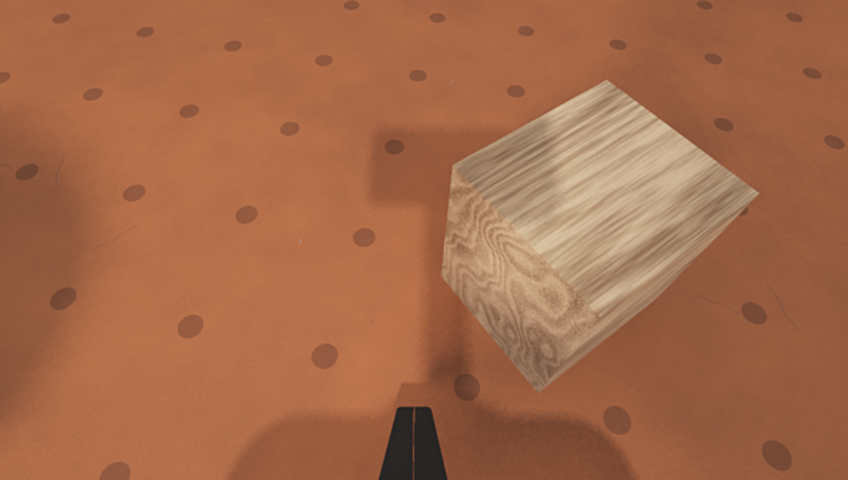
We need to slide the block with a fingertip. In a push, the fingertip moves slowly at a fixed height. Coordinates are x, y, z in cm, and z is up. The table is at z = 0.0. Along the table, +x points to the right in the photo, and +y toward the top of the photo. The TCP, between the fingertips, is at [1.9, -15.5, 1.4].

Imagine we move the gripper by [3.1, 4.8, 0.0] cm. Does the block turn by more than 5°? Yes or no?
Yes

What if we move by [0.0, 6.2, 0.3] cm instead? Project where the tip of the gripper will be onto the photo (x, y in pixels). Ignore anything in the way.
[415, 237]
